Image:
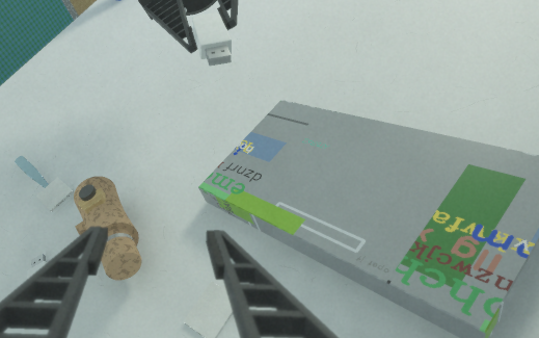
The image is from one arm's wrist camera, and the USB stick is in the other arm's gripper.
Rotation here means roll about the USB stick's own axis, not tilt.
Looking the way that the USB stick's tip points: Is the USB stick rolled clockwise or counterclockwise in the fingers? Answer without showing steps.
counterclockwise

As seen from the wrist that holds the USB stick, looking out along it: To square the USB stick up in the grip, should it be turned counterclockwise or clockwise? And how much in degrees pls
clockwise, 25°

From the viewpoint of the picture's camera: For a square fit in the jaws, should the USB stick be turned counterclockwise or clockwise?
counterclockwise
